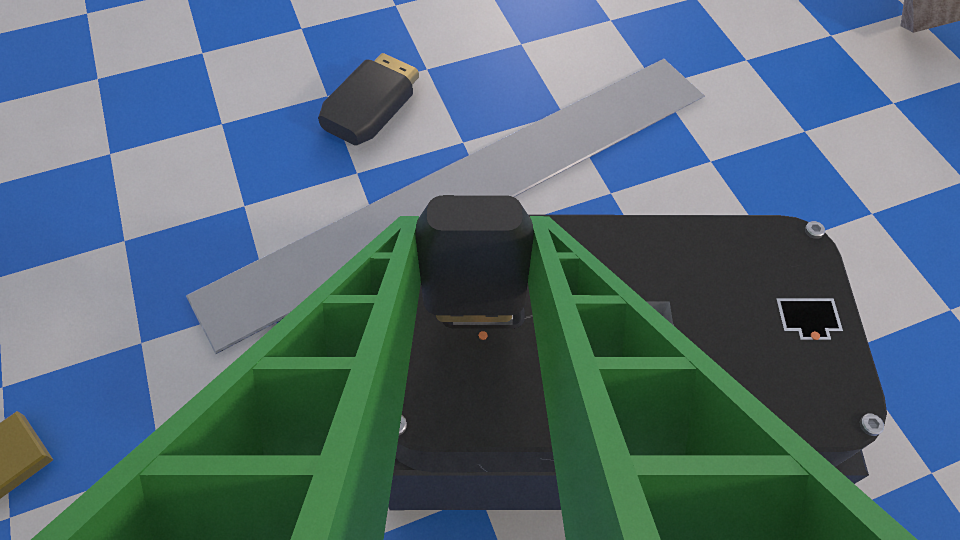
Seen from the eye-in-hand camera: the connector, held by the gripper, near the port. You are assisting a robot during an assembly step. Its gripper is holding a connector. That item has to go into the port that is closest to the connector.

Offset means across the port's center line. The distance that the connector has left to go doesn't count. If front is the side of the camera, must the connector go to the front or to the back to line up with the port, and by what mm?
To the back, 1.1 mm.
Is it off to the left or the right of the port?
left
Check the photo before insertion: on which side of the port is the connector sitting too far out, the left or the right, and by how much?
The left, 2.0 mm
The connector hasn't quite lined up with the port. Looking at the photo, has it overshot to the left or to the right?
It has overshot to the left.
